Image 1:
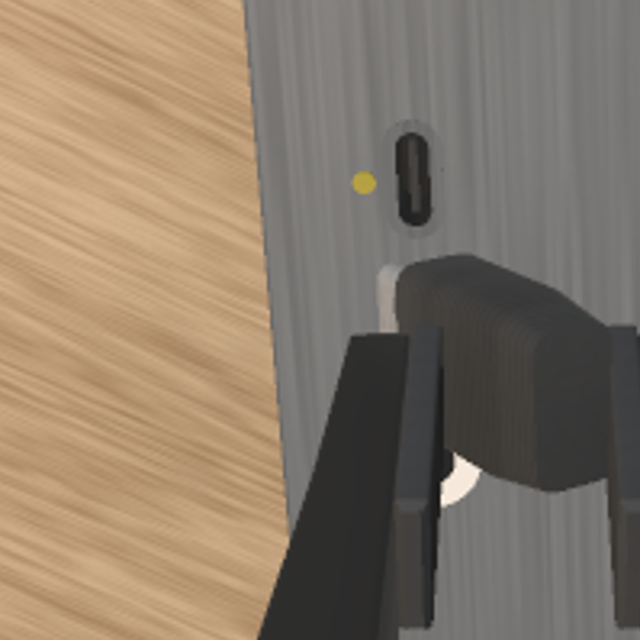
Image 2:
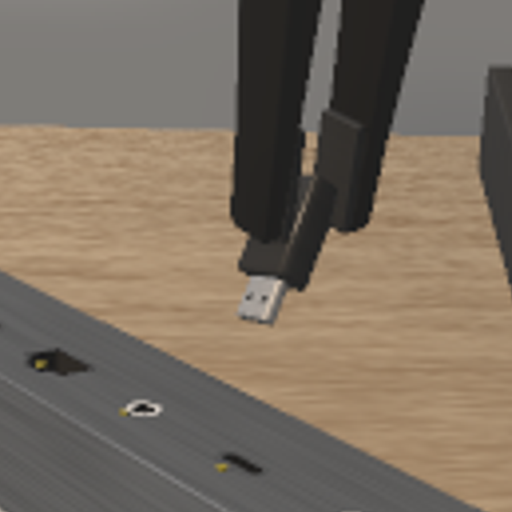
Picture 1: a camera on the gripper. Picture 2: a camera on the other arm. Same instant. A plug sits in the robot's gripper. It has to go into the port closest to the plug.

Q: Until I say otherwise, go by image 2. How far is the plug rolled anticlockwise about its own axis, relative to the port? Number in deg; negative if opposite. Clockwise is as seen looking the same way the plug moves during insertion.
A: -1.9
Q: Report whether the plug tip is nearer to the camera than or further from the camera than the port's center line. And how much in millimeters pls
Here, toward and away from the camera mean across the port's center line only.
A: Nearer, 1 mm
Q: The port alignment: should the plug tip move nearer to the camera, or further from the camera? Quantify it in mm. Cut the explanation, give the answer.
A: Further, 1 mm
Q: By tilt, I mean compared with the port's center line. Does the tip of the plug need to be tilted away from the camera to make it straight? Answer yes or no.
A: yes
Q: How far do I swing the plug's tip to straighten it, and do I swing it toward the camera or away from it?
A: 27.9°, away from the camera
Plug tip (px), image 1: (392, 316)
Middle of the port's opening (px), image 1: (413, 180)
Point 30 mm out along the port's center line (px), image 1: (387, 334)
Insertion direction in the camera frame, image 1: [0.00, -0.33, 0.95]
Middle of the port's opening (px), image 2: (241, 463)
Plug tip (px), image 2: (254, 320)
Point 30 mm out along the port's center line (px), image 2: (251, 281)
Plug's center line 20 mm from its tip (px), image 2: (298, 206)
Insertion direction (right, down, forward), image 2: [-0.05, 1.00, 0.04]
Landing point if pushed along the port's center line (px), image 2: (246, 467)
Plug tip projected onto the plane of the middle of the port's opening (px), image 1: (412, 195)
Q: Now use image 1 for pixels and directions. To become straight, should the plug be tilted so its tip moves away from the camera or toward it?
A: It should be tilted so its tip moves toward the camera.
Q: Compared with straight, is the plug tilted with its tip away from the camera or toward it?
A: It's tilted with its tip away from the camera.
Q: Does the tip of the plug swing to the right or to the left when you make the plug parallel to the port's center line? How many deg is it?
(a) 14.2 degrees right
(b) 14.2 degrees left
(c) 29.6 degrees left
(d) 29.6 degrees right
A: d
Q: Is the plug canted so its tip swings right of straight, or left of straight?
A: Left
